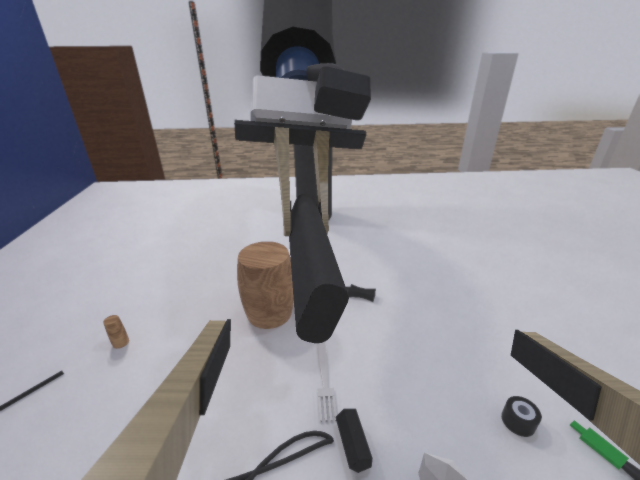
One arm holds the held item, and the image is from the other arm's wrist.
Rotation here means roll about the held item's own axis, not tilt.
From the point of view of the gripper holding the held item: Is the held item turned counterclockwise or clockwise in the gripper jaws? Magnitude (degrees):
Counterclockwise, 17°
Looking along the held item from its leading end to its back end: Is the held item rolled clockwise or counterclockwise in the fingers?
Clockwise
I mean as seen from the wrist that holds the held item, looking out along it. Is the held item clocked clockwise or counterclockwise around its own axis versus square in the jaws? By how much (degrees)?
Counterclockwise, 17°
